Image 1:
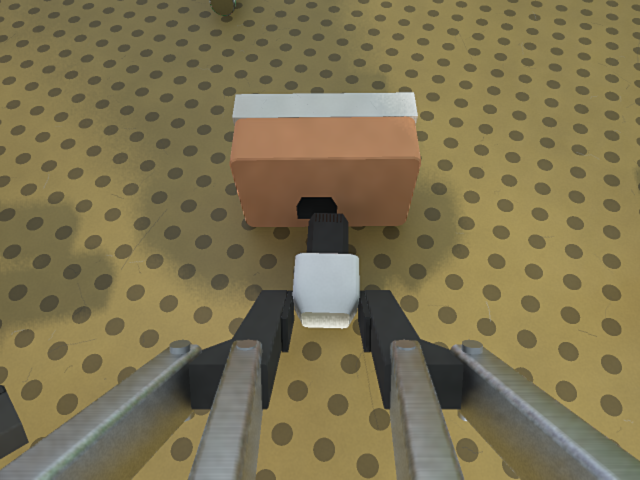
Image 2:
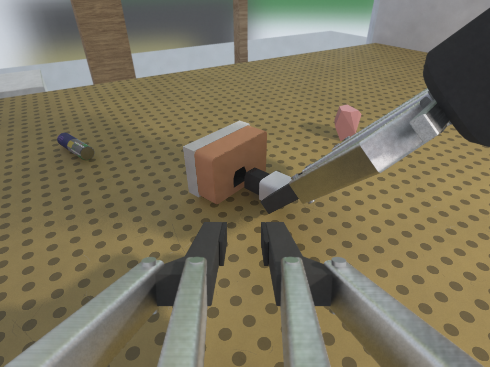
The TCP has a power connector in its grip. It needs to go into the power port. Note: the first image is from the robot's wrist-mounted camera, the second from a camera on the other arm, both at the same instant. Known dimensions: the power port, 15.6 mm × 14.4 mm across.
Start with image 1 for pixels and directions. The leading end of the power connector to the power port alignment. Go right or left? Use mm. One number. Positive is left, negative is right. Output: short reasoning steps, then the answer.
Tip at (328,223), power port at (316,208)
Gap along the axis ≈ 7.1 mm
Pushed straight in, it lands at (328,207)
Its miss has a component of 11.6 px right
Scale that way ≈ 2.61 px/mm
Offset = 11.6 / 2.61 = 4.4 mm
Answer: +4.4
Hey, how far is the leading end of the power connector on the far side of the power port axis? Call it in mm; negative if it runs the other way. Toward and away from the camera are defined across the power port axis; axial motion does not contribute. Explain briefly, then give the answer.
Image 1: tip at (328,223), power port at (316,208)
Image 2: tip at (250,176), power port at (239,176)
Let g be the gap along the axis, d the offset away from image 1's camera, and s the offset to the right in image 1
s ≈ 4.4 mm
In image 1 it looks 5.6 mm out along the axis: 0.81 g + 0.58 d - 0.01 s = 5.6
In image 2 it looks -3.0 mm across the axis (down is positive): 0.77 d - 0.64 s = -3.0
Solving: g = 7.1 mm, d = -0.2 mm
Answer: -0.2
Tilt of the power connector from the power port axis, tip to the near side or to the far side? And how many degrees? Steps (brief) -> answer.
If it were straight, the power connector would be seen about 56° from end-on
It's seen about 56° from end-on
Its back end leans 56 - 56 = 0°
Answer: 0°
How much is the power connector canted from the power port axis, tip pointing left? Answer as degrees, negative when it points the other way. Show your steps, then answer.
Tip at (328,223)
30 mm back along its center line: (326,296)
If it were straight, that would be at (329,297)
The difference has a component of 3.2 px left
At about 2.96 px/mm, that's 3.2 / 2.96 = 1.1 mm
Its back end leans asin(1.1 / 30) = 2° that way, so its tip points right
Answer: -2
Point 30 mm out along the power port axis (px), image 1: (316,278)
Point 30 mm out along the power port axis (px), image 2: (269,189)
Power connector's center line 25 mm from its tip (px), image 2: (274,188)
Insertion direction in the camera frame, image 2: [-0.76, -0.36, 0.54]
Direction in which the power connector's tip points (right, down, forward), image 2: [-0.74, -0.36, 0.57]
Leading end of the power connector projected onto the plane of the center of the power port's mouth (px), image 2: (243,173)
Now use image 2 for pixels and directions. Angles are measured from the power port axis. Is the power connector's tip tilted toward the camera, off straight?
No.
